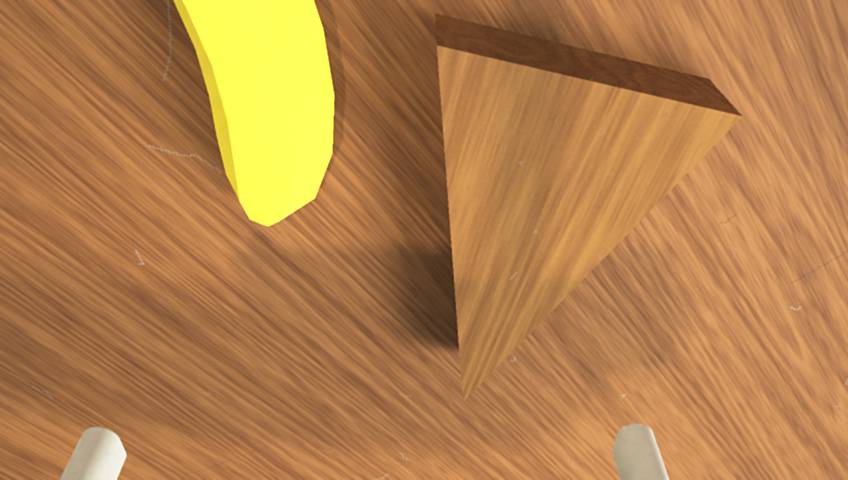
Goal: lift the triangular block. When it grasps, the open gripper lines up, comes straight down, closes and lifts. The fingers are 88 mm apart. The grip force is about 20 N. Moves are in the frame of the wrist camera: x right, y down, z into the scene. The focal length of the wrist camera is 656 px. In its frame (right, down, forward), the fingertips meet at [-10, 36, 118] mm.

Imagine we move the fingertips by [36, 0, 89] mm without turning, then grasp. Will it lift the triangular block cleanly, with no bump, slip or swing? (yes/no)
yes

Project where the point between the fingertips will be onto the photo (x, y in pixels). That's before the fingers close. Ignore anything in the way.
[505, 354]

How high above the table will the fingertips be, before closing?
12 mm
